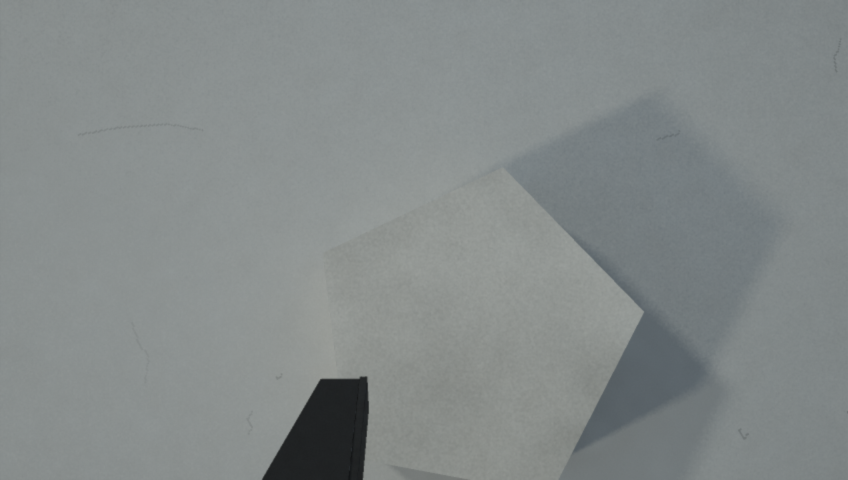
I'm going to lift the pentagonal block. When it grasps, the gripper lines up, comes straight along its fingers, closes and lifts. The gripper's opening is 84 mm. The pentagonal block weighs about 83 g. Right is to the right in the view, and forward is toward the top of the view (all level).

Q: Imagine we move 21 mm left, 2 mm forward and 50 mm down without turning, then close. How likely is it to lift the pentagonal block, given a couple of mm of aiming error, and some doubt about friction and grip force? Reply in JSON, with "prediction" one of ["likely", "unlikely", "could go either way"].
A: {"prediction": "could go either way"}

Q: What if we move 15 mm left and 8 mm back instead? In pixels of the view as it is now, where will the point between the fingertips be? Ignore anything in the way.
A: (522, 441)

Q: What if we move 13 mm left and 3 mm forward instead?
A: (536, 376)

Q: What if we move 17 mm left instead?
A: (510, 395)
